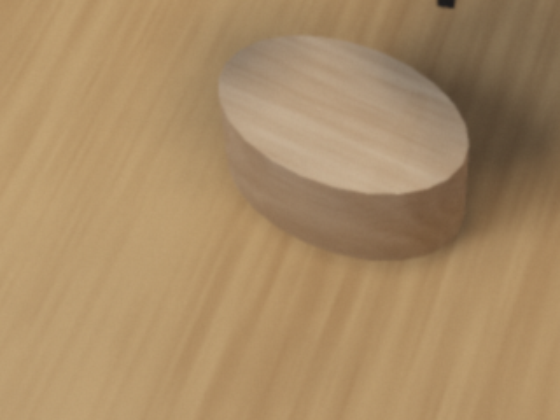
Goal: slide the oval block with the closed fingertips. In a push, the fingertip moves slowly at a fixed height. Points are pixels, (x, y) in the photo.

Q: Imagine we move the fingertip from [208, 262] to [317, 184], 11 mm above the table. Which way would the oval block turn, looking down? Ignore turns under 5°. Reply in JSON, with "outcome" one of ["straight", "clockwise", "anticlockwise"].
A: {"outcome": "straight"}
